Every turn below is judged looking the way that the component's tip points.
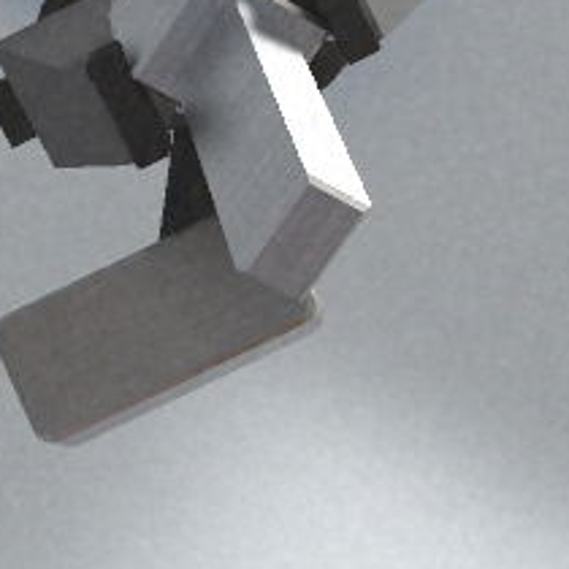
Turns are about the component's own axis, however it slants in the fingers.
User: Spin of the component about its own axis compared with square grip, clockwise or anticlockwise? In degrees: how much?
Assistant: Clockwise, 31°
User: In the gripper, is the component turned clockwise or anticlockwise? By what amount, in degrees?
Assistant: Clockwise, 31°
